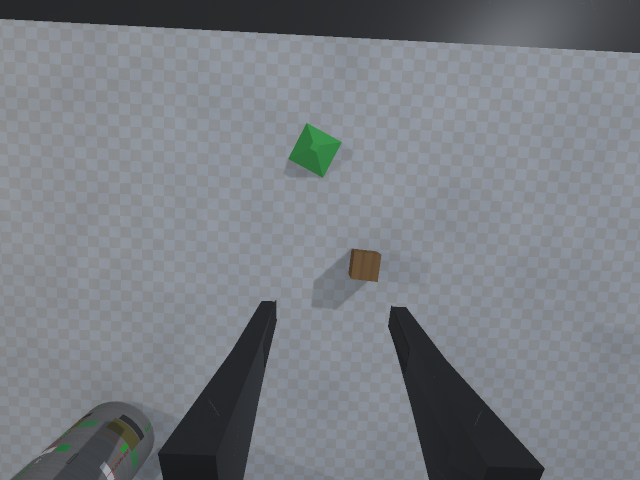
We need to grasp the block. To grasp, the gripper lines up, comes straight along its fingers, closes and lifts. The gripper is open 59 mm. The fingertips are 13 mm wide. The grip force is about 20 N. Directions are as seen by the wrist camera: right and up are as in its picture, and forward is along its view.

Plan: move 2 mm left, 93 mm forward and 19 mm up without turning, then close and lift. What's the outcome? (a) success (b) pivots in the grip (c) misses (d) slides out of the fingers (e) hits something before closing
e

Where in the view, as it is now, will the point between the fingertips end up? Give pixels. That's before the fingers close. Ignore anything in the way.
(325, 263)
